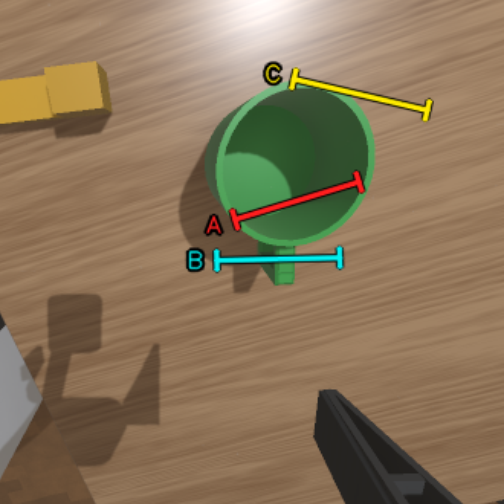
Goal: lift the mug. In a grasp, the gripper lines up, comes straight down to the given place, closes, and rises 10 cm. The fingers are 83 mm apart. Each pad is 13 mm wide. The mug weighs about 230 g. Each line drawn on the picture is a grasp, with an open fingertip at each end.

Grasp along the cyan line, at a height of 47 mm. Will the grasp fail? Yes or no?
No
